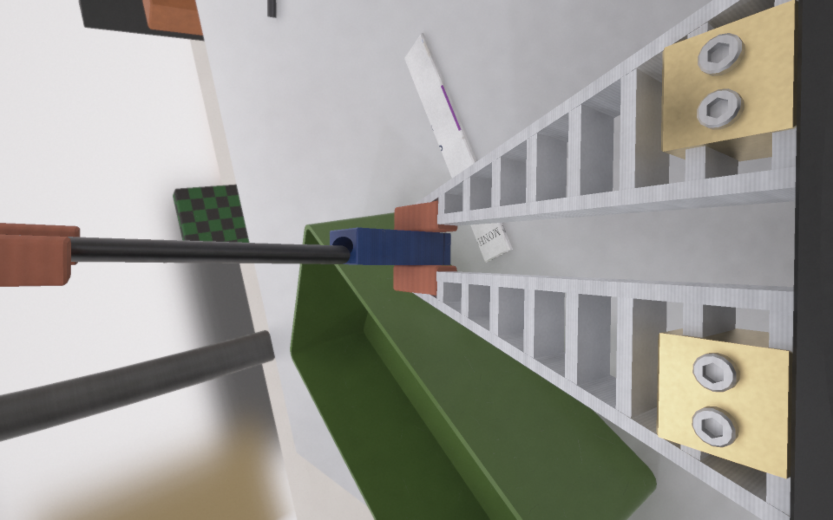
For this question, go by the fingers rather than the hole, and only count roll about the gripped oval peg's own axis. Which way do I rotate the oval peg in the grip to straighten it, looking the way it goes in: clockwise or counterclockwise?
clockwise
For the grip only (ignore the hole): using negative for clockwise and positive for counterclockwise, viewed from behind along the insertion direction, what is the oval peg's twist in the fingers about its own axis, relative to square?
7°
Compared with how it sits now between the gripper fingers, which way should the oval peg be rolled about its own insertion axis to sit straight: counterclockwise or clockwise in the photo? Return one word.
clockwise
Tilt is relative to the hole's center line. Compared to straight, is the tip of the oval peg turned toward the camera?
Yes
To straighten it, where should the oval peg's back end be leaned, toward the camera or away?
It should be leaned toward the camera.
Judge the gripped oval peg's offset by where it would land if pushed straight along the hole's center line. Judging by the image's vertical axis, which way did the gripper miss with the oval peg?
Down
